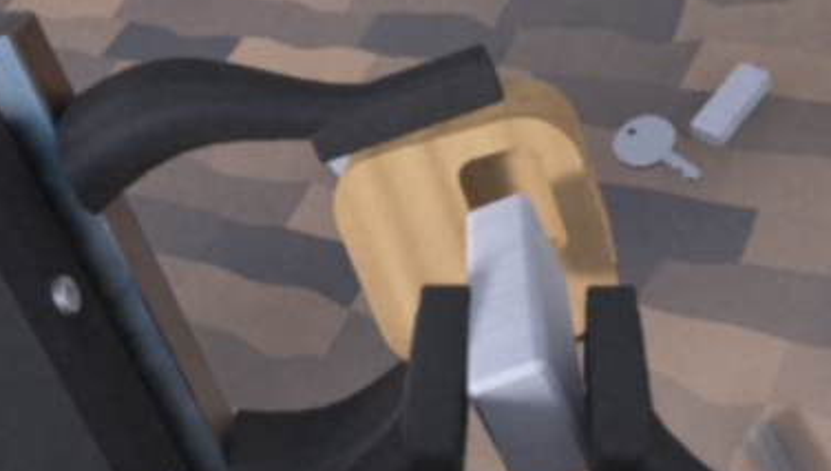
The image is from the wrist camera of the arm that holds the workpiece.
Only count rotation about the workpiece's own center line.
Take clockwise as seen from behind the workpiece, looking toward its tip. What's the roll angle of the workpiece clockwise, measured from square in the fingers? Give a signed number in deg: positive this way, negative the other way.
-22
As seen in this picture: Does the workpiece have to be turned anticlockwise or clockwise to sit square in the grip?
Clockwise
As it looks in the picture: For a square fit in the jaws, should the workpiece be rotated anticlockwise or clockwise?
Clockwise
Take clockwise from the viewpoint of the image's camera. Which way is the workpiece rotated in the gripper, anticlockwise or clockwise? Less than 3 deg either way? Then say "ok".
Anticlockwise
